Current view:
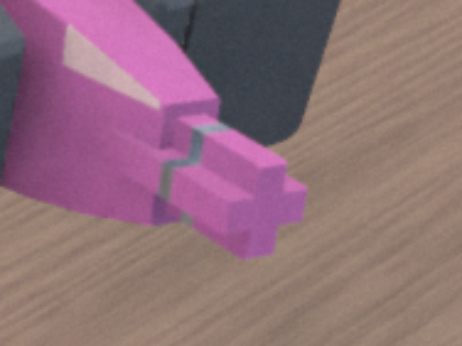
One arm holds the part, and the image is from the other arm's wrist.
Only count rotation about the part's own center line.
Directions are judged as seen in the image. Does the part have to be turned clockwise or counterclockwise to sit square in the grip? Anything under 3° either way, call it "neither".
counterclockwise
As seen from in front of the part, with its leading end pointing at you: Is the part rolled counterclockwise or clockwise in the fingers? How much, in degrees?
10° clockwise
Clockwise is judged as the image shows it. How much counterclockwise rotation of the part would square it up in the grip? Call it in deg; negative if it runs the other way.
+10
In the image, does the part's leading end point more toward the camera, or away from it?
toward
